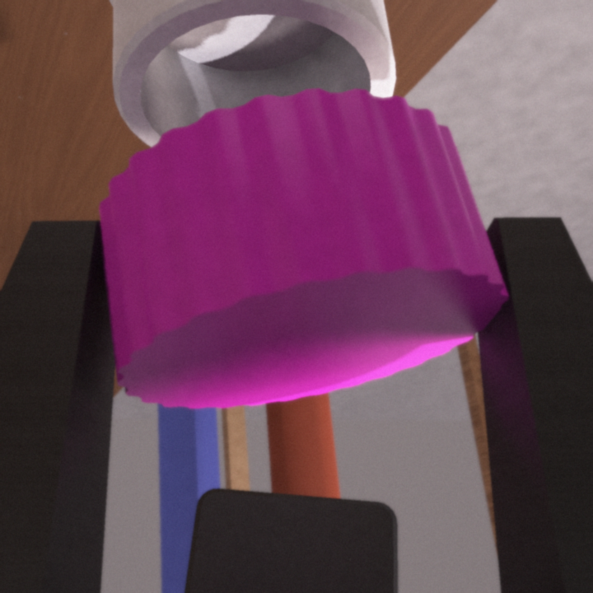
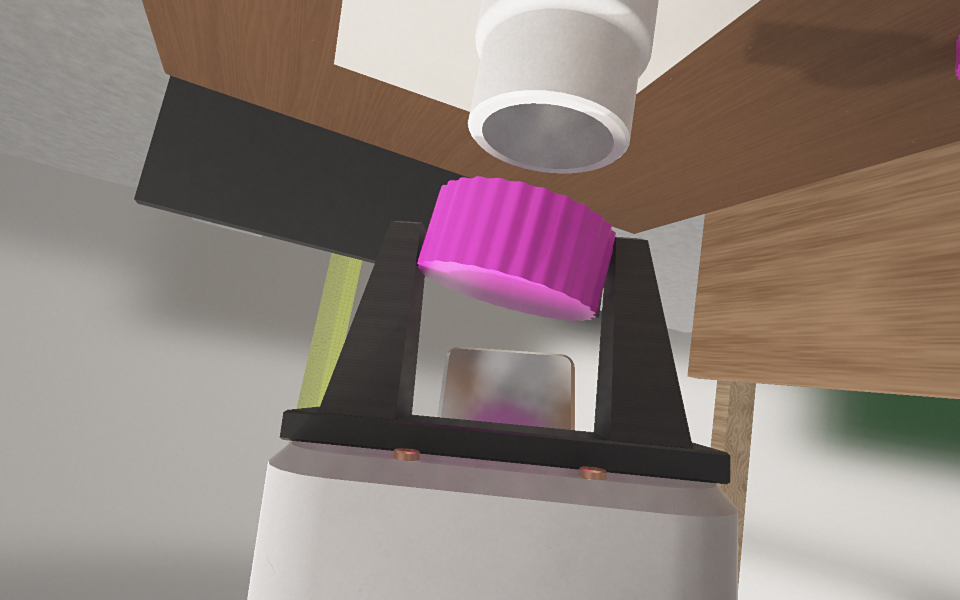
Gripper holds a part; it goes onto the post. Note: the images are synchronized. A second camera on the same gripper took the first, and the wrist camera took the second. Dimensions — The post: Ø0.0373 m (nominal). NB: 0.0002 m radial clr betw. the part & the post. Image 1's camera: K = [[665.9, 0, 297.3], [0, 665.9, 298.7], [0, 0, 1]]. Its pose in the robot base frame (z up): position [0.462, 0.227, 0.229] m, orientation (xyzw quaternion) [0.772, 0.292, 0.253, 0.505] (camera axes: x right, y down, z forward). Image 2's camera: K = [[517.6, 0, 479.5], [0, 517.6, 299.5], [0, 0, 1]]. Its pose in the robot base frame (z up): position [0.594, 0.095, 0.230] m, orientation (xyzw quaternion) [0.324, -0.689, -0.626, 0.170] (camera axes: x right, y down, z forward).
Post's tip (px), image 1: (257, 101)
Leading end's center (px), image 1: (282, 207)
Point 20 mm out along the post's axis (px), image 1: (269, 235)
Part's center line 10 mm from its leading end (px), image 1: (299, 283)
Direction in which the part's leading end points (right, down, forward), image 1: [-0.21, -0.91, 0.35]
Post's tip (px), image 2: (546, 139)
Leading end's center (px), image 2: (525, 219)
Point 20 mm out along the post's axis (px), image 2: (533, 221)
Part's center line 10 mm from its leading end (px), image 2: (514, 259)
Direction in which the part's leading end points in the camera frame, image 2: [0.28, -0.95, 0.15]
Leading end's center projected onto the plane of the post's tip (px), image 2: (537, 146)
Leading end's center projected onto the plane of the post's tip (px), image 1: (270, 81)
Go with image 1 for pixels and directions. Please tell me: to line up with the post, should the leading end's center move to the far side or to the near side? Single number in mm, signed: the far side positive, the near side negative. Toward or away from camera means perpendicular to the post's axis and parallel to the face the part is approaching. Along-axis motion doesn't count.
3.8
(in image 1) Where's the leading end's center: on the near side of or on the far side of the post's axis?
Near side
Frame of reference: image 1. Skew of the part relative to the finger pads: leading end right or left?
Left
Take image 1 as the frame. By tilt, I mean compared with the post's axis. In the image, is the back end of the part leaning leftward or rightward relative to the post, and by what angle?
Rightward, 6°
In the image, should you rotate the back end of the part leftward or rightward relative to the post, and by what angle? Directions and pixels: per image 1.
Leftward, 6°
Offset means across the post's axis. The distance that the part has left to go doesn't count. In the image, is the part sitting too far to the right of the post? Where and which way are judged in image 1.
Yes
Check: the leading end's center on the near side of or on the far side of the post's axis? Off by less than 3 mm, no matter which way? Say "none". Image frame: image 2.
Far side
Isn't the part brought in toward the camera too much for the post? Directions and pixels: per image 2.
No
